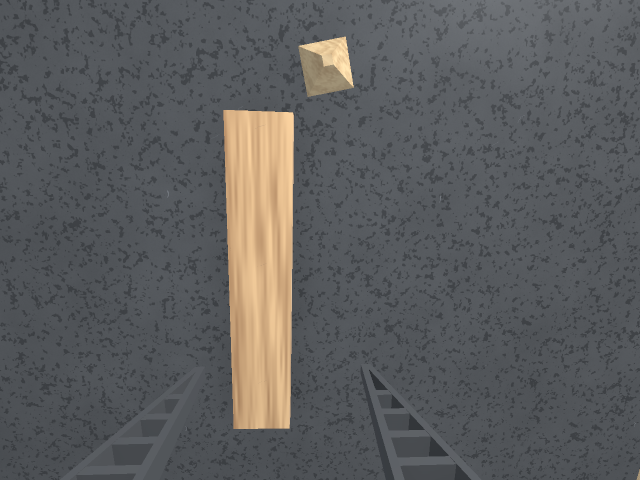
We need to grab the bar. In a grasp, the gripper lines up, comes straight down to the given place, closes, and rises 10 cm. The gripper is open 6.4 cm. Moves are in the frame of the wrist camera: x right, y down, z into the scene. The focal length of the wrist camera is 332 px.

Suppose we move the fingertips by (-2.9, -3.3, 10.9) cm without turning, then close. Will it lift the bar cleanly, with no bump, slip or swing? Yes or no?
Yes
